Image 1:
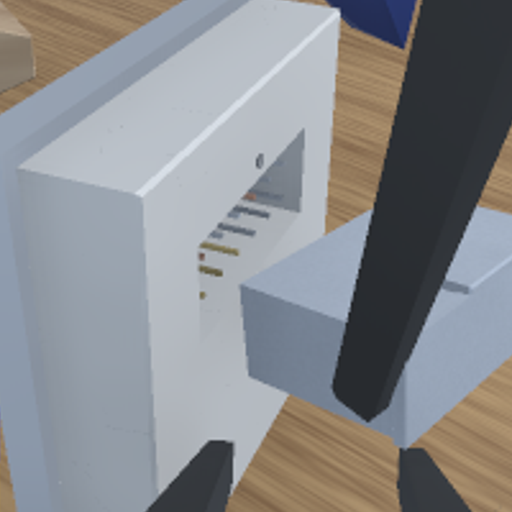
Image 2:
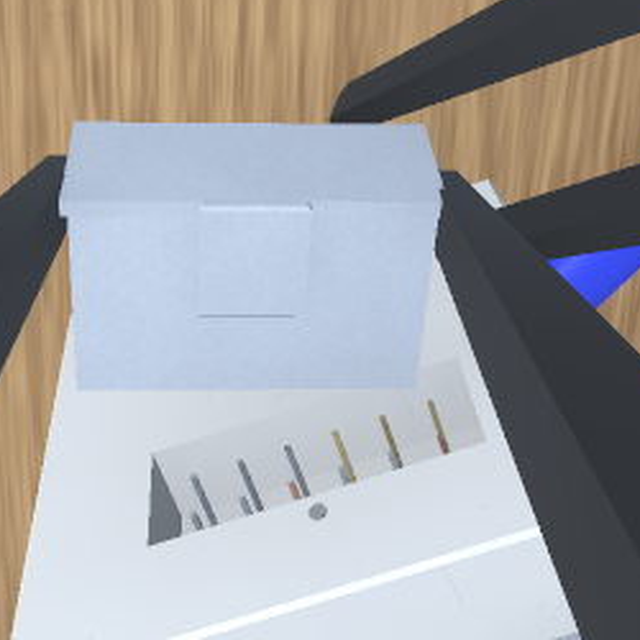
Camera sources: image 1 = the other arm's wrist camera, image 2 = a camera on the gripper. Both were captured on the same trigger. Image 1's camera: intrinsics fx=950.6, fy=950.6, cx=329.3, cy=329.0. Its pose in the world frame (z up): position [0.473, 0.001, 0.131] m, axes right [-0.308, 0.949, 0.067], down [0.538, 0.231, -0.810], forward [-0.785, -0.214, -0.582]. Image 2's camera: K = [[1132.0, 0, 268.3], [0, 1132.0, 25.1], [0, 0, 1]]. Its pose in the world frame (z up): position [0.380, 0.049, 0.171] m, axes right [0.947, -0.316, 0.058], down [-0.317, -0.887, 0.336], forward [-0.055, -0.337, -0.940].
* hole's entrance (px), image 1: x=257, y=227
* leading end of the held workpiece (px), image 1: x=331, y=275
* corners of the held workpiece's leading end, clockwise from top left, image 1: x=237, y=283, x=405, y=188, x=405, y=270, x=246, y=375
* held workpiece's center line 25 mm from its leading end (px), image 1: x=477, y=323
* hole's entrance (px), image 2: x=309, y=447
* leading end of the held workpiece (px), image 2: x=245, y=346
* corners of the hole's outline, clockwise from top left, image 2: x=152, y=452, x=457, y=356, x=487, y=441, x=147, y=546
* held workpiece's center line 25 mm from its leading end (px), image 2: x=252, y=176
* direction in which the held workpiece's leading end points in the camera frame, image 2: [-0.04, 0.89, 0.46]
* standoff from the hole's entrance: 10.5 mm
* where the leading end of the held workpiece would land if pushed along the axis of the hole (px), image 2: x=273, y=413
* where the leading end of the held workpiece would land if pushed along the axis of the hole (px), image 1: x=265, y=260
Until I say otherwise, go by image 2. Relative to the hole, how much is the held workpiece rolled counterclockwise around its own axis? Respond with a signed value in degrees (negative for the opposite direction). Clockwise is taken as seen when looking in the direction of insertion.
-2
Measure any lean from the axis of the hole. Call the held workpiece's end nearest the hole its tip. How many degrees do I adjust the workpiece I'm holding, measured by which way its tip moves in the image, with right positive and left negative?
18°
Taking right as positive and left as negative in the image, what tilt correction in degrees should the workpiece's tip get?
18°
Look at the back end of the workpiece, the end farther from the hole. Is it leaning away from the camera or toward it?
Toward it
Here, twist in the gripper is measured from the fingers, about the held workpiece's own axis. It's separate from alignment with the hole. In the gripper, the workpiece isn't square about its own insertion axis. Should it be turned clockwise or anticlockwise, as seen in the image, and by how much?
clockwise, 3°
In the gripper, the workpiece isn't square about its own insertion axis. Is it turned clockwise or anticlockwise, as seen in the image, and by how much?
anticlockwise, 3°
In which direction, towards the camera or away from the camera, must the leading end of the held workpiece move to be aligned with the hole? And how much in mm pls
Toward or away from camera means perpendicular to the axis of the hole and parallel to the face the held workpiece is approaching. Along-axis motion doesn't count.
towards, 8.4 mm
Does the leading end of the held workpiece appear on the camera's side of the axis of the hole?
no
